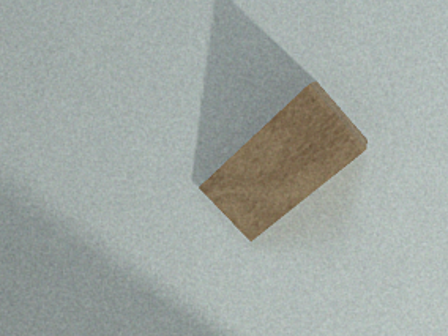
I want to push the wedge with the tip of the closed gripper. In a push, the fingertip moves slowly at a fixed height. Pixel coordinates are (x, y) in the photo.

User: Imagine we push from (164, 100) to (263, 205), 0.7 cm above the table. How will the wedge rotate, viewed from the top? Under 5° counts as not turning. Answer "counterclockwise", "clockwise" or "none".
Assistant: counterclockwise
